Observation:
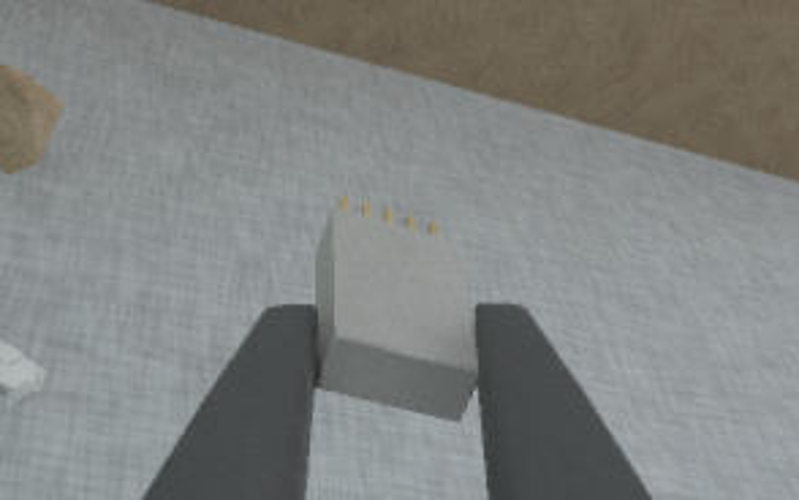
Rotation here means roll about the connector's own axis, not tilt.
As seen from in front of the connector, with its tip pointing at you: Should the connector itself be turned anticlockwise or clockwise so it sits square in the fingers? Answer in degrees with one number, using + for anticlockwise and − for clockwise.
-19
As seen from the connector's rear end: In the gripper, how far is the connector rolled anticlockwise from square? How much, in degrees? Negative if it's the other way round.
-19
